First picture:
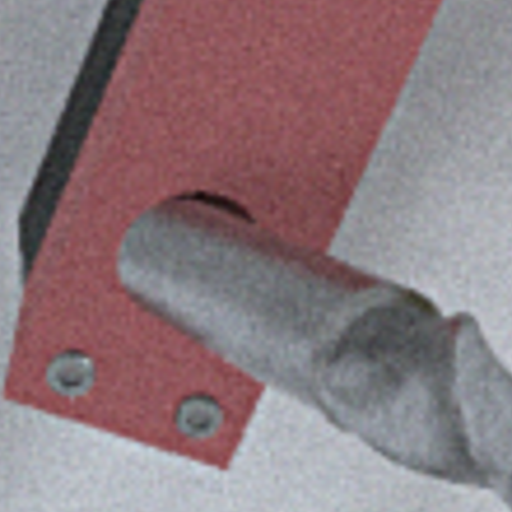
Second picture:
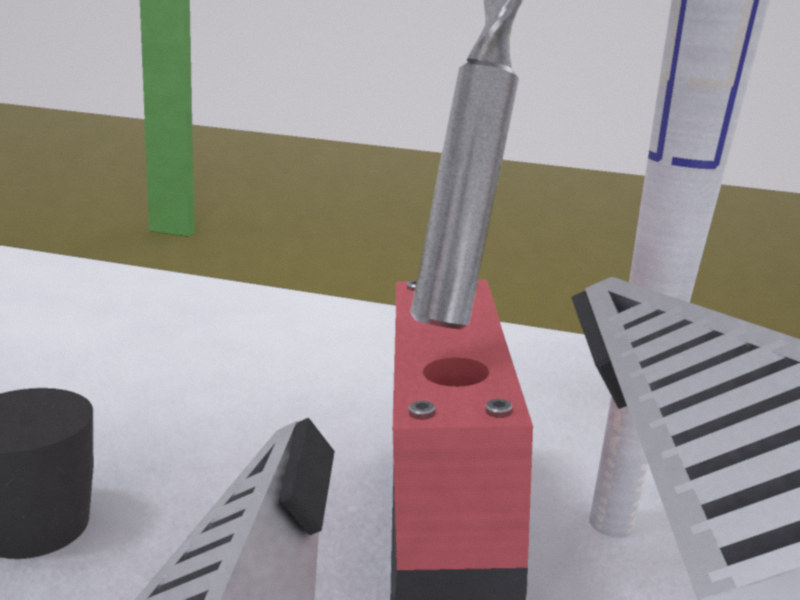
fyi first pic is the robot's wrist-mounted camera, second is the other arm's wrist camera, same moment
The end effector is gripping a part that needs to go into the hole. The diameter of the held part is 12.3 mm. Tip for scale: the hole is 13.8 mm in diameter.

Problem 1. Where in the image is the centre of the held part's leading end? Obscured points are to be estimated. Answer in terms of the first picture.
(175, 258)

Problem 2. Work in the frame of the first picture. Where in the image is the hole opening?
(199, 253)

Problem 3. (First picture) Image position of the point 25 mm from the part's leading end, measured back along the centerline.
(264, 302)

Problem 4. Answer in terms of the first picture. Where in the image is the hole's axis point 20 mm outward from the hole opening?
(202, 325)

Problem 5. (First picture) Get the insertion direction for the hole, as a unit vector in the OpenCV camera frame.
[-0.22, -0.36, 0.91]

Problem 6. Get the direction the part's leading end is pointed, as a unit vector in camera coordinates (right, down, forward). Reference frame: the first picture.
[-0.52, -0.17, 0.84]

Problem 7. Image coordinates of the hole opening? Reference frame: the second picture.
(456, 371)

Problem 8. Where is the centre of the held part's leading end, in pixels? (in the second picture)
(438, 324)

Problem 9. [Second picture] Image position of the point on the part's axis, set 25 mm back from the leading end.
(462, 203)

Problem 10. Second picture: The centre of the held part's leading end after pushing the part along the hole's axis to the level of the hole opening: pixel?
(438, 367)

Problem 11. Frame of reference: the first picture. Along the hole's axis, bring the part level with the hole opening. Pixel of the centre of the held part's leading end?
(175, 225)

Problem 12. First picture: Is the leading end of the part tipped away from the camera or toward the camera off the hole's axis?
Away

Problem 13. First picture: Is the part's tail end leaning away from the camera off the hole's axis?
No

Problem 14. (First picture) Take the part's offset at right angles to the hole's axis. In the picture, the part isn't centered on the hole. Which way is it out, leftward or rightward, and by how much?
Leftward, 2 mm

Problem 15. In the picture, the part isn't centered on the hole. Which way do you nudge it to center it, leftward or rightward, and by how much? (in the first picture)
Rightward, 2 mm

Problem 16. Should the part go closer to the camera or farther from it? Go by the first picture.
Farther

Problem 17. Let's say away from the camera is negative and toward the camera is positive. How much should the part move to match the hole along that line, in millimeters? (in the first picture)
-3 mm

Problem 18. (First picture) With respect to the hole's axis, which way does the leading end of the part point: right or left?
Left

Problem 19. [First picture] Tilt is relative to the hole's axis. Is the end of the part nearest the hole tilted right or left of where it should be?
left

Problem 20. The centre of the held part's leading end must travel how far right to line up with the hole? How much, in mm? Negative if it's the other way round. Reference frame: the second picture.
4

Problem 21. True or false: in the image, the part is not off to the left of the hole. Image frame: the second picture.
False

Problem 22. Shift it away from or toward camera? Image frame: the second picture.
Toward

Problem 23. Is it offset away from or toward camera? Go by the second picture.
Away
